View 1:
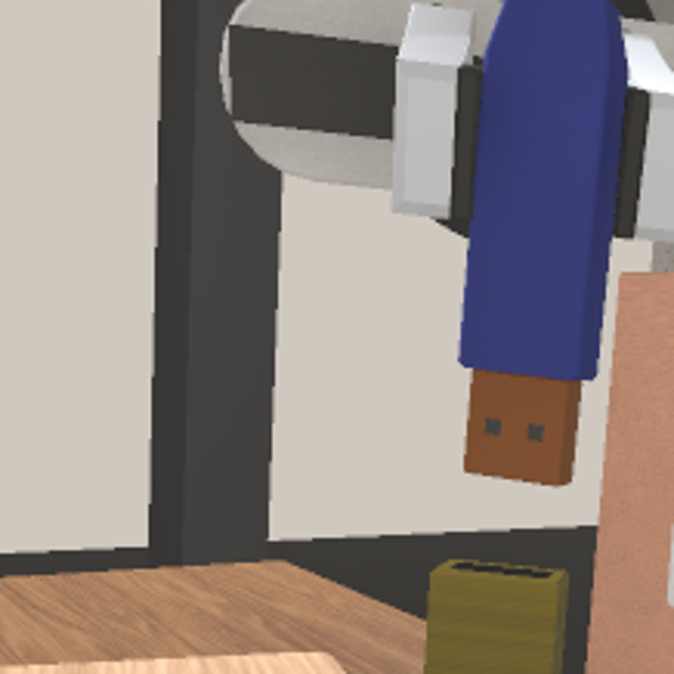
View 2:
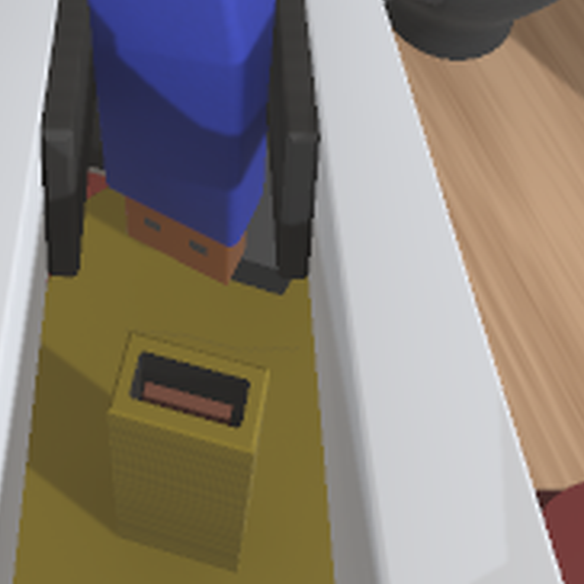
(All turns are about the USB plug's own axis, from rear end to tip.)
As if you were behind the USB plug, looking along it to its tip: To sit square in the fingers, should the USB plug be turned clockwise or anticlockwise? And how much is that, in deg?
27 deg anticlockwise
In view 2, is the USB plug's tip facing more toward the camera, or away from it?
Away
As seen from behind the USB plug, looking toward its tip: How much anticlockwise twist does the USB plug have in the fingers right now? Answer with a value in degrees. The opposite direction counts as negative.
-27
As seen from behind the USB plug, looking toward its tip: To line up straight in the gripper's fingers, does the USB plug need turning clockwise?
No
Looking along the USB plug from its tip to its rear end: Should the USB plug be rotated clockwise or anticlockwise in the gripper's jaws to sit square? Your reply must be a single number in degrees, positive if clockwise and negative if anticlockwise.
27
